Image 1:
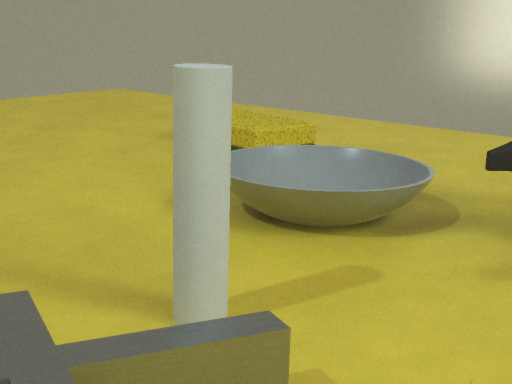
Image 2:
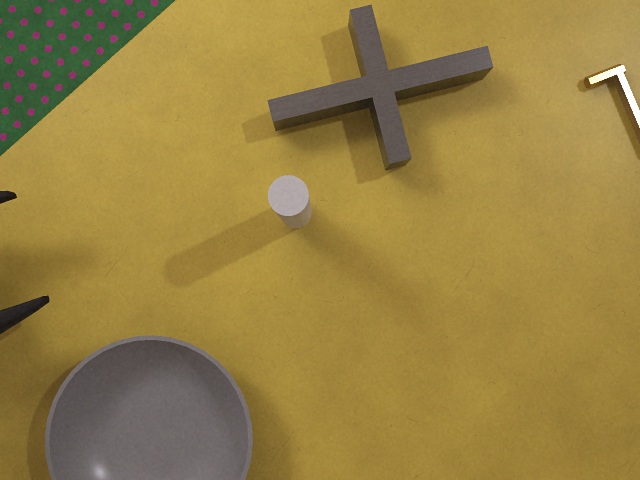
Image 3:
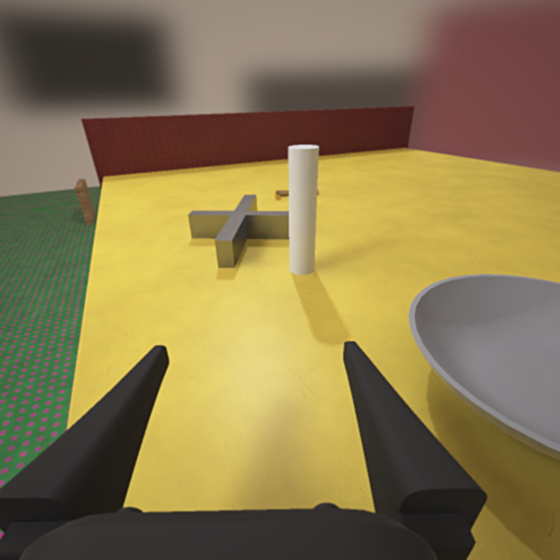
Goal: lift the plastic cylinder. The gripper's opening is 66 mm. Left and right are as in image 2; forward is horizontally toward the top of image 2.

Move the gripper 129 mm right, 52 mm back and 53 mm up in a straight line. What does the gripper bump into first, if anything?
Nothing
